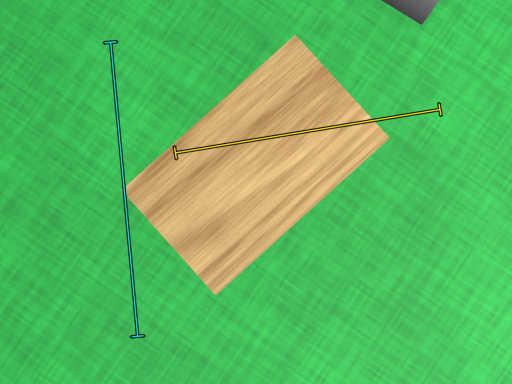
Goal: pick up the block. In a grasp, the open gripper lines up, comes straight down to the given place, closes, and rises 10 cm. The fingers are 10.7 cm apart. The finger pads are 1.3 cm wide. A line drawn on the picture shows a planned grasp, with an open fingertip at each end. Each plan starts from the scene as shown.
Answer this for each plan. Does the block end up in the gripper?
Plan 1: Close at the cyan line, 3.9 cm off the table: No
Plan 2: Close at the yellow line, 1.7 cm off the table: No
